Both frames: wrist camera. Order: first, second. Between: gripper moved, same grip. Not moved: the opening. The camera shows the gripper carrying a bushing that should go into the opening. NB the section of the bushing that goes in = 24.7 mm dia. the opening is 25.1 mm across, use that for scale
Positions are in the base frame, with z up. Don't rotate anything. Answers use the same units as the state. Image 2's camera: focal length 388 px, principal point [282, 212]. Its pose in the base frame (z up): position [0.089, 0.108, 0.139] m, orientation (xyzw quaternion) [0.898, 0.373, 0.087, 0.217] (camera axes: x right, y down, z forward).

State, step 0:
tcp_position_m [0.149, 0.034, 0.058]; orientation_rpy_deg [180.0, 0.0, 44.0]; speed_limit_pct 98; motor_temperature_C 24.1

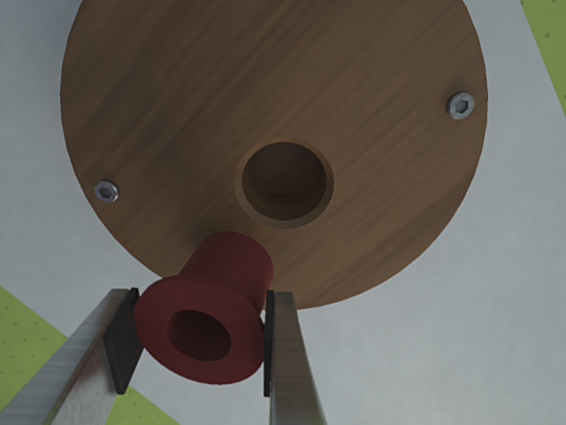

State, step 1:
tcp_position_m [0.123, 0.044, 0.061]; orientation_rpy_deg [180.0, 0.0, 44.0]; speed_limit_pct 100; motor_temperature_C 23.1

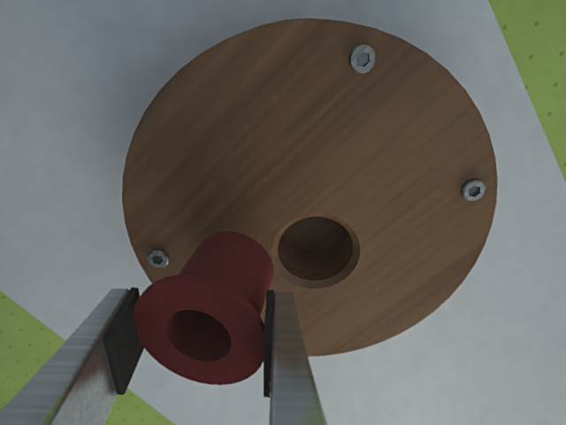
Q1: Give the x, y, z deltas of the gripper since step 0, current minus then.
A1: [-0.026, 0.010, 0.003]
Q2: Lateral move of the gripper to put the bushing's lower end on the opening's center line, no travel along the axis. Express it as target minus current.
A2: [0.019, 0.017, 0.000]
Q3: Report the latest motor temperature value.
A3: 23.1 C
